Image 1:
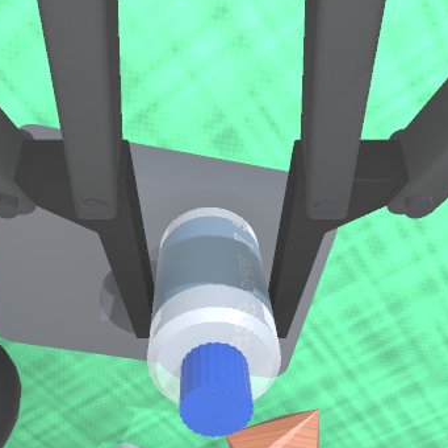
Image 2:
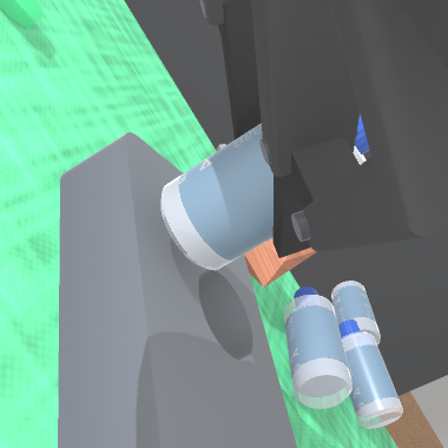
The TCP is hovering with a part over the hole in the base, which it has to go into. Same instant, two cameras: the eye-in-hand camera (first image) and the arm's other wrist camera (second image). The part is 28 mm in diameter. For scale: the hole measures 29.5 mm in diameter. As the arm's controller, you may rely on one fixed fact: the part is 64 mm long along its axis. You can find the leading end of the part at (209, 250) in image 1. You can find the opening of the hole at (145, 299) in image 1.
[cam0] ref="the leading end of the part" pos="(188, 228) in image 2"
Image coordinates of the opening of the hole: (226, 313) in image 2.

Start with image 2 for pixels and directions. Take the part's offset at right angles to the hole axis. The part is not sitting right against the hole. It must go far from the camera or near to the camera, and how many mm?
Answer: Far from the camera, by 12.4 mm.
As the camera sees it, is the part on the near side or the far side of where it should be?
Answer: the near side
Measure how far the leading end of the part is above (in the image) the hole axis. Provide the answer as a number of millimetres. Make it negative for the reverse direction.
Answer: 26.9
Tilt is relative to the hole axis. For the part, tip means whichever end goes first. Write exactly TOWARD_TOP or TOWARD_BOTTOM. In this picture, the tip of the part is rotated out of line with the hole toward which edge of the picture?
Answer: TOWARD_BOTTOM
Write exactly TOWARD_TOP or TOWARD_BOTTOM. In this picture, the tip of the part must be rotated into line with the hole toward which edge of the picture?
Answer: TOWARD_TOP
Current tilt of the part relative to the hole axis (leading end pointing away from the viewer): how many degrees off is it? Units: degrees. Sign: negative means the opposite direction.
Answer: 1
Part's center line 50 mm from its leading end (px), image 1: (214, 362)
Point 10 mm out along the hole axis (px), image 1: (142, 318)
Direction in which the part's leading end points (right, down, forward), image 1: [-0.03, -0.55, 0.83]
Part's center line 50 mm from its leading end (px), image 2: (340, 136)
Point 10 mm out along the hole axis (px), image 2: (254, 298)
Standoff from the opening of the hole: 6.6 mm
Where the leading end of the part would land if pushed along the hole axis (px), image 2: (169, 239)
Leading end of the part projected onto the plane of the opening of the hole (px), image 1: (208, 238)
